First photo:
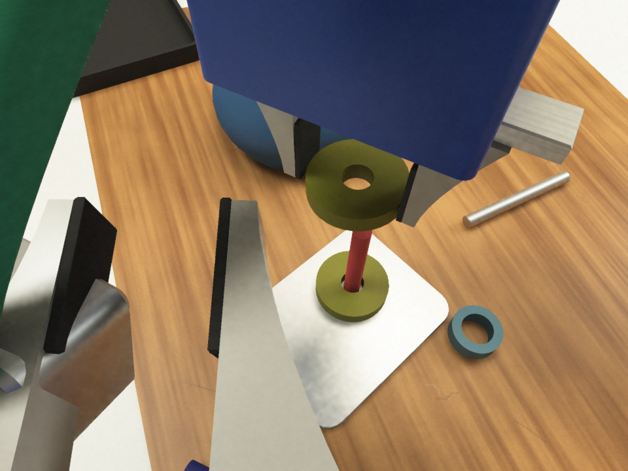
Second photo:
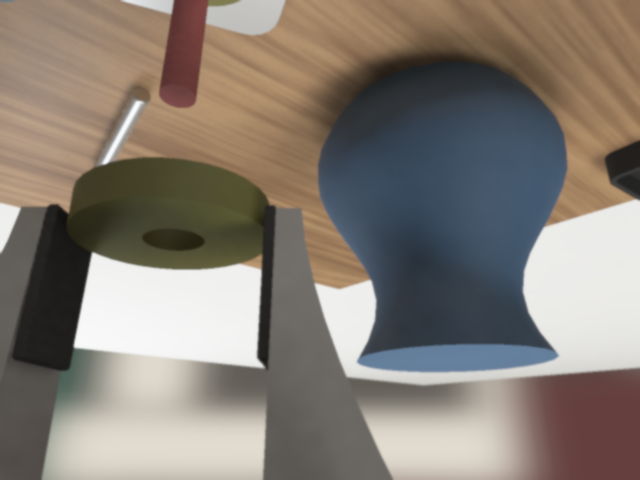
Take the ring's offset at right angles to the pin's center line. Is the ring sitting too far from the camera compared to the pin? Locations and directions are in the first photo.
No
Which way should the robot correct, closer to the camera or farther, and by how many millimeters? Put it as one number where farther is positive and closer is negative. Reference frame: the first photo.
+2.0 mm
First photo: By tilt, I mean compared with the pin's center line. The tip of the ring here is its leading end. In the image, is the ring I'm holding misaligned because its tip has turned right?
Yes
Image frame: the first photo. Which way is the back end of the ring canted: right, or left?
It's canted left.
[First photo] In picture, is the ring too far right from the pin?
No
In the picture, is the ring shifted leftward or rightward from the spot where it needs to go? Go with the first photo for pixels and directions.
It's shifted leftward.
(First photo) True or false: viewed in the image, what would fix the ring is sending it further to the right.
True
